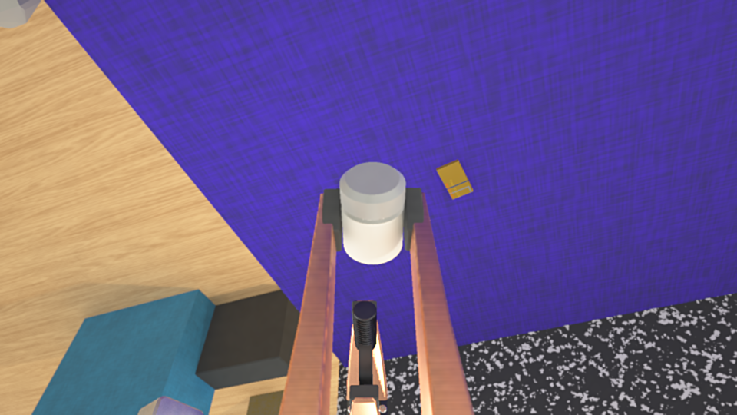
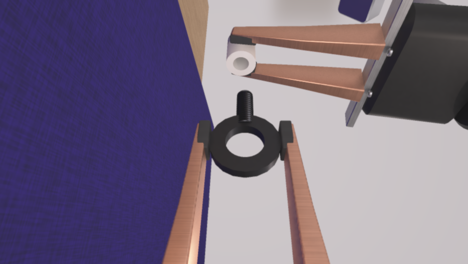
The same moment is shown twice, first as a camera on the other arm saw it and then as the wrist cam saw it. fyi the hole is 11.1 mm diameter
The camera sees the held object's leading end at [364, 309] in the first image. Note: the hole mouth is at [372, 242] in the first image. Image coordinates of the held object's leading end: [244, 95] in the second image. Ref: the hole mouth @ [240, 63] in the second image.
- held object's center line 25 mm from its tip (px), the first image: [365, 343]
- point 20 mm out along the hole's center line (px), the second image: [240, 82]
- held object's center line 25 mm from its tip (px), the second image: [244, 127]
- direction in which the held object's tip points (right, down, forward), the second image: [0.02, -0.77, 0.64]
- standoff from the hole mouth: 36 mm
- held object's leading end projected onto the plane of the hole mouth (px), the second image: [244, 59]
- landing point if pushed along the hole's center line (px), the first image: [363, 247]
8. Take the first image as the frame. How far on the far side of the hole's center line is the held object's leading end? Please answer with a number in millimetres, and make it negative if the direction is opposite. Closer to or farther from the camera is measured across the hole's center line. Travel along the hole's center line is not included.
-3
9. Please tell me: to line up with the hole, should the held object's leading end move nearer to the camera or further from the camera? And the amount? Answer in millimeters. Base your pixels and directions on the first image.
further, 3 mm
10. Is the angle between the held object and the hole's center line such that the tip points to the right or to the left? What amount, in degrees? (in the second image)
0°
